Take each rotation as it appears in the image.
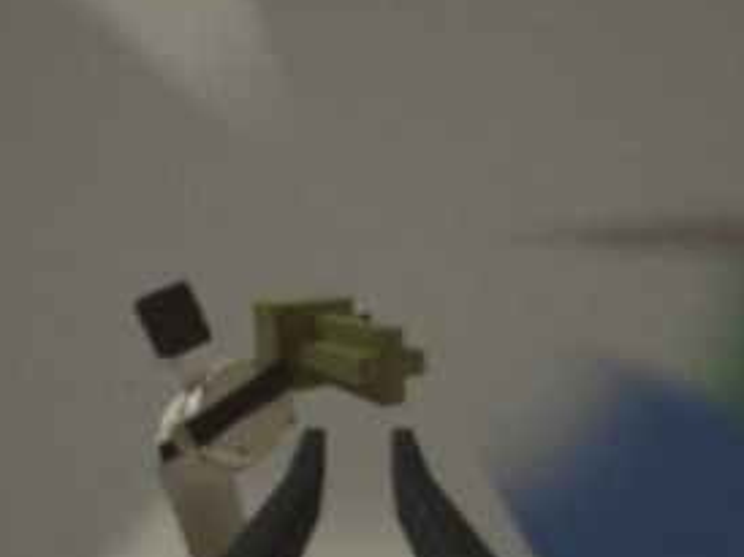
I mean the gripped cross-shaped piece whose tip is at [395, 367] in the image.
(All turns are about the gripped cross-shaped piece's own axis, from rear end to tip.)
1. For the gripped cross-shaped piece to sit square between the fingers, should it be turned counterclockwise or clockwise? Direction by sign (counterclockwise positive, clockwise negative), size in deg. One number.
16.4

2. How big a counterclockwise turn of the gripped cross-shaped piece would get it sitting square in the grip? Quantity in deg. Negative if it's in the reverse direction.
16.4
